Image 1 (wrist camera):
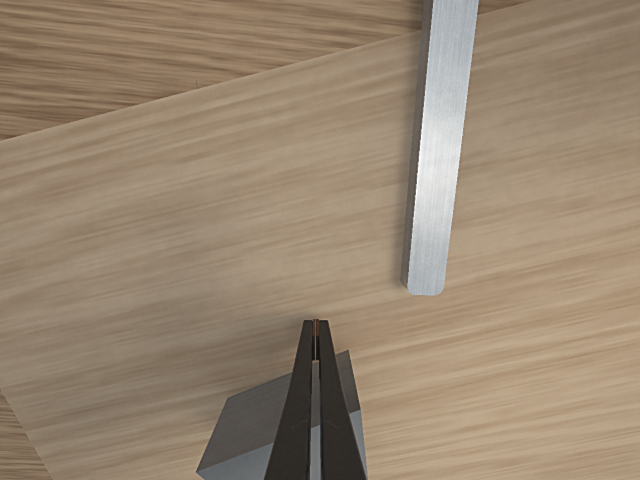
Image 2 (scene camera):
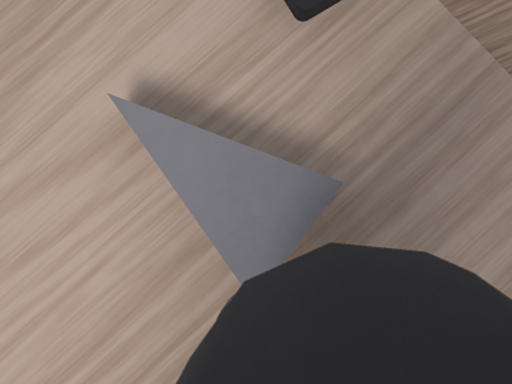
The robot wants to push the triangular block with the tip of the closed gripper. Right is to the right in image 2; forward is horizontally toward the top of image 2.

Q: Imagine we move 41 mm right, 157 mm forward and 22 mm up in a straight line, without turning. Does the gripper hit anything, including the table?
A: Yes.
